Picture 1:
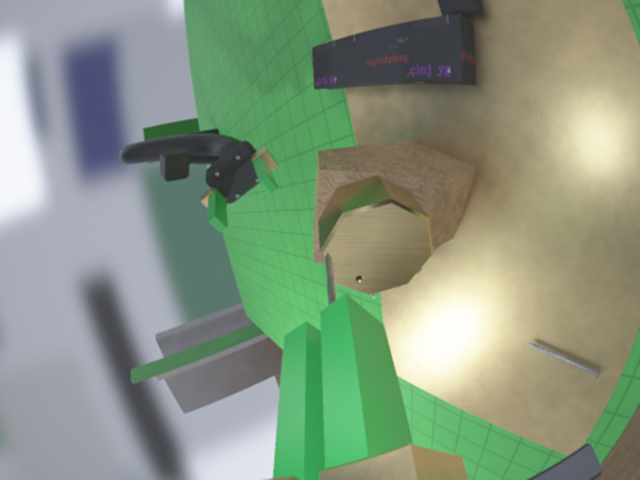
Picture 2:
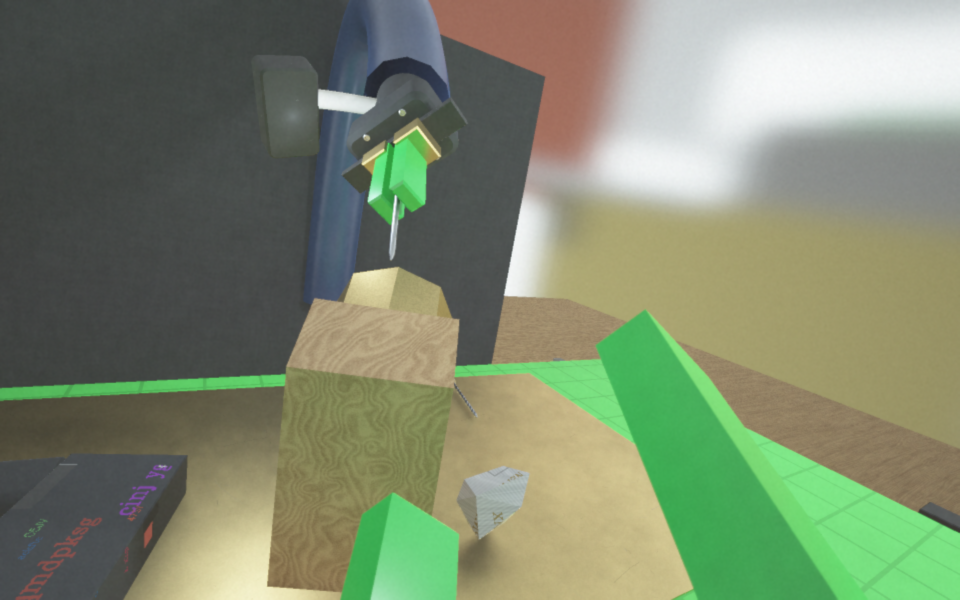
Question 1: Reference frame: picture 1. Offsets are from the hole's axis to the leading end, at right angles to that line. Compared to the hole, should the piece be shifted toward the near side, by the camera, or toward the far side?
Toward the far side, 29 mm.

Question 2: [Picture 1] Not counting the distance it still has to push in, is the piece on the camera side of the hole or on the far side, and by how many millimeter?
On the camera side, 29 mm.

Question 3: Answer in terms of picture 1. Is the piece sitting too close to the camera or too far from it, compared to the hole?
Too close

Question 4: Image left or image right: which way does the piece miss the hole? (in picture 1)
Image left

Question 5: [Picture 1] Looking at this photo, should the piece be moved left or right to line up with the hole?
It should be moved right.

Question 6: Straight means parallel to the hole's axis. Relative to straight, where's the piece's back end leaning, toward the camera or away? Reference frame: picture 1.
It's leaning toward the camera.

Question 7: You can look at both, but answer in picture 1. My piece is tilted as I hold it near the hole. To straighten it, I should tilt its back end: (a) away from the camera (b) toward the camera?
a
